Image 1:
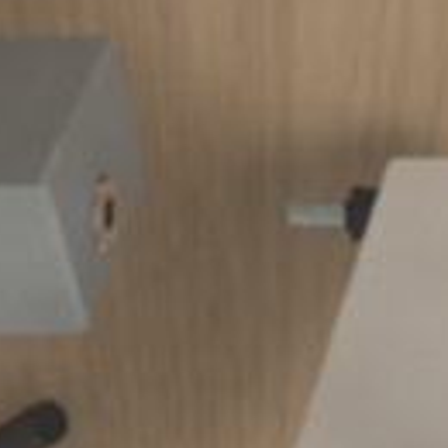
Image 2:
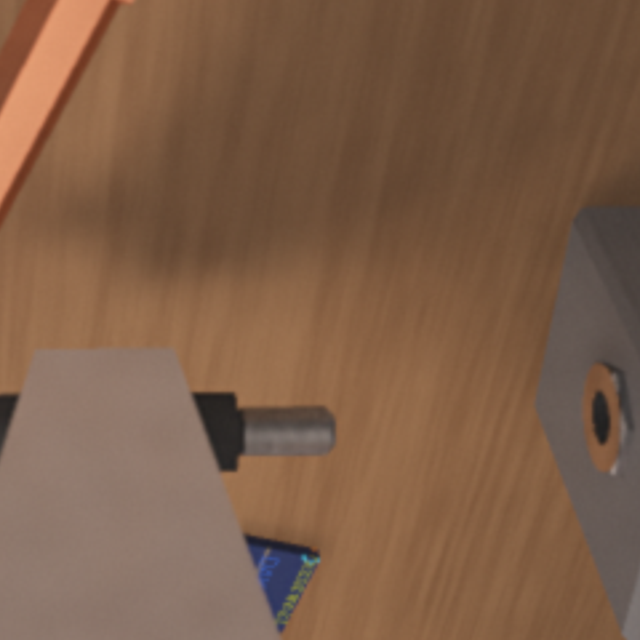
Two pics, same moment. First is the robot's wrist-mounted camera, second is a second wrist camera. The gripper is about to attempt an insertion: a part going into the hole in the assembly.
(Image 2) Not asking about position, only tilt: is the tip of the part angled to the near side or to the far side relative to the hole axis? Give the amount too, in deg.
Far side, 1°
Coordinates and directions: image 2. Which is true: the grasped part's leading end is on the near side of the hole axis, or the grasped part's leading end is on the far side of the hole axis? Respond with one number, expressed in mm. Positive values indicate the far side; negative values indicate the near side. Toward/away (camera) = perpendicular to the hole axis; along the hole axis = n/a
-0.1
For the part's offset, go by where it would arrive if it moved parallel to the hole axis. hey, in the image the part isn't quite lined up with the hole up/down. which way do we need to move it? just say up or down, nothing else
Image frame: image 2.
up
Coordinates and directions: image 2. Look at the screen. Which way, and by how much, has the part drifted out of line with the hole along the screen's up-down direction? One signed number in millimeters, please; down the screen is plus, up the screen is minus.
+1.0 mm
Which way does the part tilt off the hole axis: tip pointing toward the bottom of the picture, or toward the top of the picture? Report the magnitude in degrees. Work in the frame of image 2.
0°
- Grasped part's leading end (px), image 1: (285, 212)
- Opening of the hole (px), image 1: (108, 212)
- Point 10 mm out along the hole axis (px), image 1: (167, 212)
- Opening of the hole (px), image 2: (601, 417)
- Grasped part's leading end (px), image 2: (333, 430)
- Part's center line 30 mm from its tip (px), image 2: (64, 433)
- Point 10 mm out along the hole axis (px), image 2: (511, 418)
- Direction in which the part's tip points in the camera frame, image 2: [1.00, -0.01, 0.01]
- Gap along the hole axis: 30.0 mm
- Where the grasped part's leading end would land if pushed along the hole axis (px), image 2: (602, 426)
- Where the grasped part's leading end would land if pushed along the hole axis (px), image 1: (106, 213)
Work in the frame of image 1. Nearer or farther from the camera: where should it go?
farther
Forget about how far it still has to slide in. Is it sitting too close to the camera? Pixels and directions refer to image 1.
Yes
